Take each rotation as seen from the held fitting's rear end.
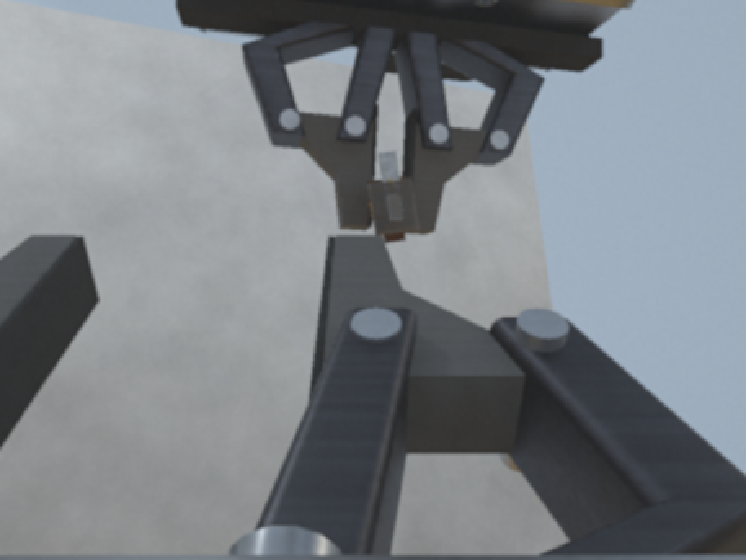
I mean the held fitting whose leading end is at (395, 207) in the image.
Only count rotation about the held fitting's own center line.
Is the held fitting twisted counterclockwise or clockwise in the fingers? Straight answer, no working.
Clockwise
